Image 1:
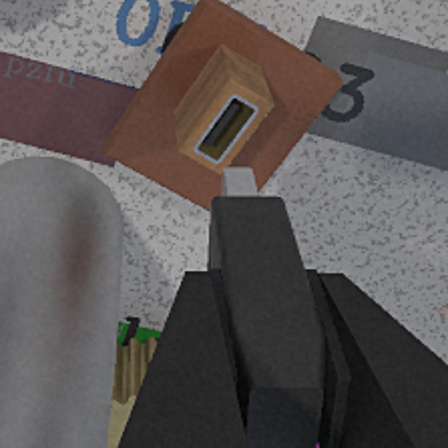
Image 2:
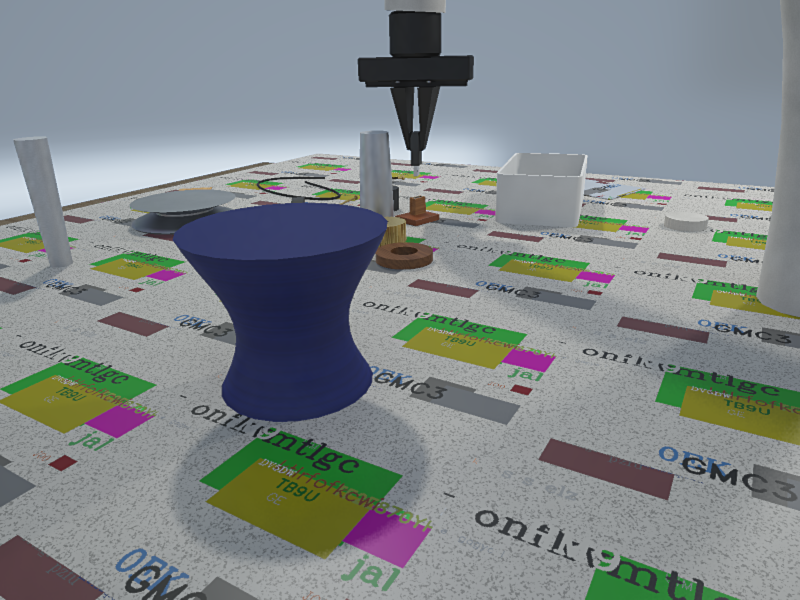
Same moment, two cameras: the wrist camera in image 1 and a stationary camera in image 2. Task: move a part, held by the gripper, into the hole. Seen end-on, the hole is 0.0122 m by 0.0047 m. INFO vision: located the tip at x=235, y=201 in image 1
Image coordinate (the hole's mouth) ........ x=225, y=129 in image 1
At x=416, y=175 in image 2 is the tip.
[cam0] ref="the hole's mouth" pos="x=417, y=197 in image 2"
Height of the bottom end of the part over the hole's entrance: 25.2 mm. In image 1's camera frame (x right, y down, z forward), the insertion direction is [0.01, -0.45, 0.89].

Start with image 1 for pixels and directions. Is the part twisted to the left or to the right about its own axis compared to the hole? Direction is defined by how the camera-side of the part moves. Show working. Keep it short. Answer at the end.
Across its tip, its midline runs from x=220, y=201 to x=249, y=201
Matched to the hole, that would run from x=223, y=194 to x=247, y=207
So it's rolled about 31° to the left
Answer: left

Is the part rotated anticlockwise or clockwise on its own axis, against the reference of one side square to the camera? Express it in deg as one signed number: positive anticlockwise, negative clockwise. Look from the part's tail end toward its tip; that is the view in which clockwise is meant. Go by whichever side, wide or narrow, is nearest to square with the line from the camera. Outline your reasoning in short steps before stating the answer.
Across its tip, its midline runs from x=220, y=201 to x=249, y=201
Square to the camera, that would run from x=221, y=204 to x=249, y=198
So it's rolled about 13° clockwise
Answer: -13

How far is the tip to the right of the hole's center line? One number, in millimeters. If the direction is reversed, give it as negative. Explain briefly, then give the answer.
Tip at x=235, y=201, hole at x=225, y=129
Gap along the axis ≈ 25.2 mm
Pushed straight in, it lands at x=221, y=132
Its miss has a component of 5.0 px to the left
Scale that way ≈ 5.51 px/mm
Offset = 5.0 / 5.51 = 0.9 mm
Answer: -0.9
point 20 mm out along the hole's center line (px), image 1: x=237, y=182
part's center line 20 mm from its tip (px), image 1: x=250, y=275
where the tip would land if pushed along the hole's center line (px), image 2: x=416, y=197

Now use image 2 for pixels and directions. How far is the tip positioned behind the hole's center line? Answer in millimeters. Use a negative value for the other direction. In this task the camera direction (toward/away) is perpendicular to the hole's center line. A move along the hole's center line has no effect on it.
-0.3
